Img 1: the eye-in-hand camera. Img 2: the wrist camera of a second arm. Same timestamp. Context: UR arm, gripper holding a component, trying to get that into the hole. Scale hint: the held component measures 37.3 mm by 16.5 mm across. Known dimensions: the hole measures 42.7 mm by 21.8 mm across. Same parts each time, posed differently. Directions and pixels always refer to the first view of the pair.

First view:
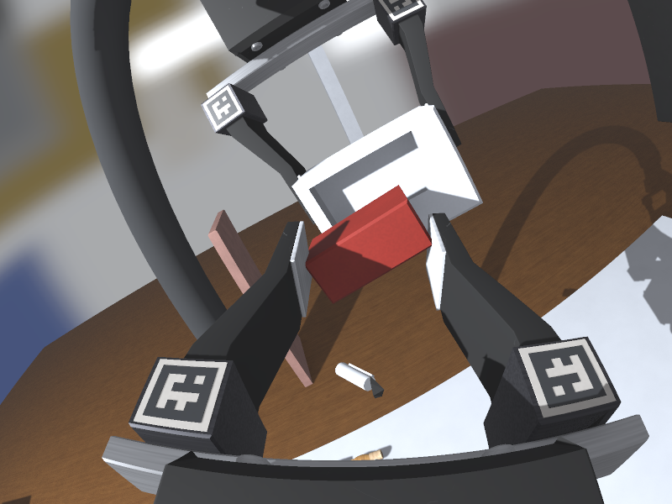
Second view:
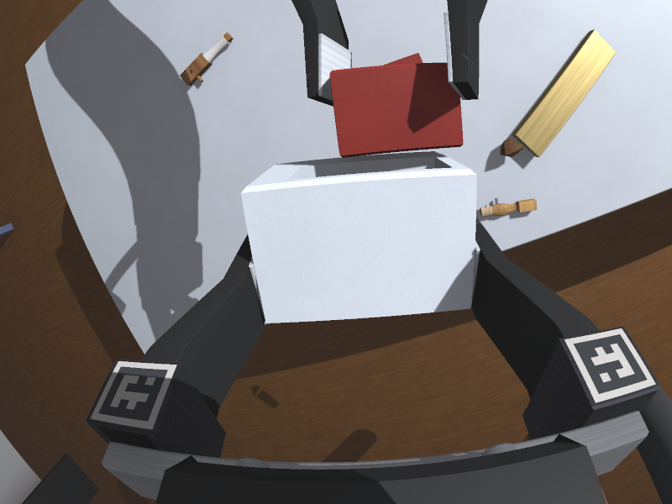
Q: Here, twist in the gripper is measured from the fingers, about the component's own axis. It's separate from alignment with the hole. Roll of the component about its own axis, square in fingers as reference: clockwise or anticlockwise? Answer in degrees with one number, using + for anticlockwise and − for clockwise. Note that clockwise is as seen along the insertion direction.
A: +30

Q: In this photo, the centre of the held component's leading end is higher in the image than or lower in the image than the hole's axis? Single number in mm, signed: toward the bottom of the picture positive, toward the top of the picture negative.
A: +16.0

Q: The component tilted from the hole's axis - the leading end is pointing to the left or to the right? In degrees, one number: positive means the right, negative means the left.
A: -1

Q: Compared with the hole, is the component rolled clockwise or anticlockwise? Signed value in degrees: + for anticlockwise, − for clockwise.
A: +3

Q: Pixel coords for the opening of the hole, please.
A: (374, 185)

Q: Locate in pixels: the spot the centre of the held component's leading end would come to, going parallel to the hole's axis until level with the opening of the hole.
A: (367, 227)

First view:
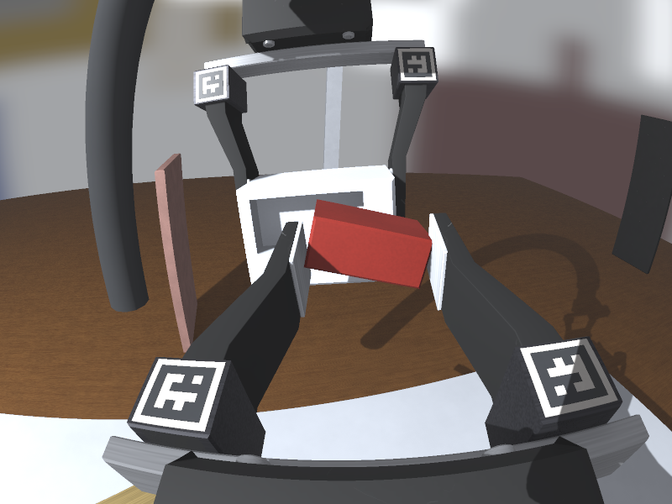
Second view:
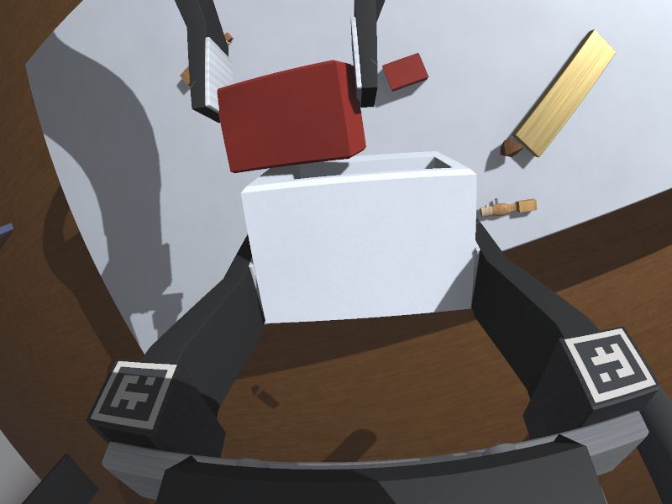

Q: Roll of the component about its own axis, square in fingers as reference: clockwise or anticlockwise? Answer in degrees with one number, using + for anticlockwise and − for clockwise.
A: -17

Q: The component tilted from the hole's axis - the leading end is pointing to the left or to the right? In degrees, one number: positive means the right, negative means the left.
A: -3

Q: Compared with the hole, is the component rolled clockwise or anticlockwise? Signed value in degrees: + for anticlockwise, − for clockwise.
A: -17

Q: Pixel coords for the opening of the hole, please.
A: (307, 223)

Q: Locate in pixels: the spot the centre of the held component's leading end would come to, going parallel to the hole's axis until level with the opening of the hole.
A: (362, 228)

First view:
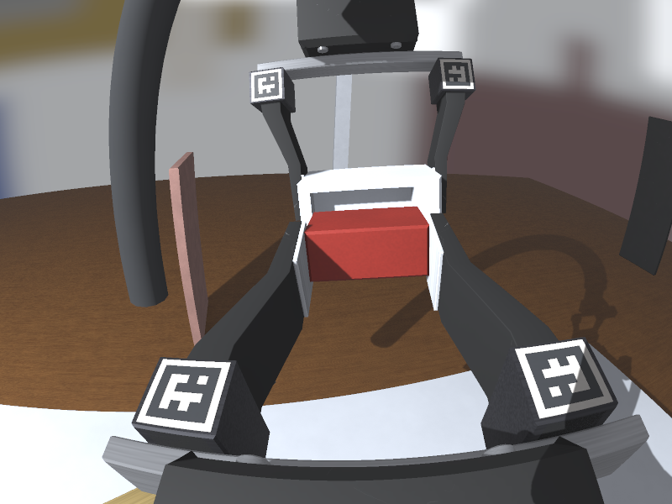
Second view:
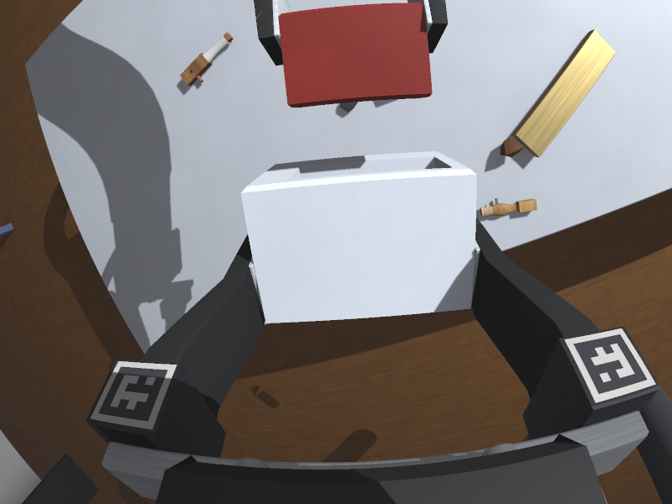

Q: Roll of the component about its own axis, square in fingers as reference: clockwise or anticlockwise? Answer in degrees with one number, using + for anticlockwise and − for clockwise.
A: 0

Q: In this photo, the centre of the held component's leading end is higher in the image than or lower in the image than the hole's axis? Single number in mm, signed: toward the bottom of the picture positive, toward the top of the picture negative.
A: +0.8

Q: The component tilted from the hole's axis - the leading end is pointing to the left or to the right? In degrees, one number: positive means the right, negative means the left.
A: 0

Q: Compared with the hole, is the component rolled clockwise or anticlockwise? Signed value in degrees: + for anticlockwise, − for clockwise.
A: 0

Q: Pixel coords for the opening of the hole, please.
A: (363, 215)

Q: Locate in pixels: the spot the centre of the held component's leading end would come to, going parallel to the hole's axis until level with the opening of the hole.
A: (366, 217)
